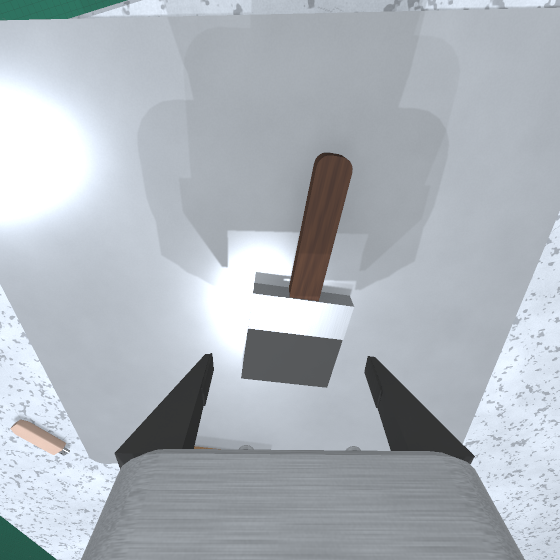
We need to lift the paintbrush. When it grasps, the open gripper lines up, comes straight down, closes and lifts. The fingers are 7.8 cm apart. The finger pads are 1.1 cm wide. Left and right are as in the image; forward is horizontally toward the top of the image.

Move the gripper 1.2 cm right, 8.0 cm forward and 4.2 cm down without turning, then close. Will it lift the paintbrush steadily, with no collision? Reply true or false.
true

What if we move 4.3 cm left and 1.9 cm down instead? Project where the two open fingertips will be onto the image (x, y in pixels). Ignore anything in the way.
(141, 338) and (280, 340)

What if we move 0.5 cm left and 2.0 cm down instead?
(211, 336) and (348, 338)

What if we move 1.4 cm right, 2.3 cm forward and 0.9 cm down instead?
(240, 313) and (395, 316)

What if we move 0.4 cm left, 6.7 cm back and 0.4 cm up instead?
(217, 449) and (346, 450)
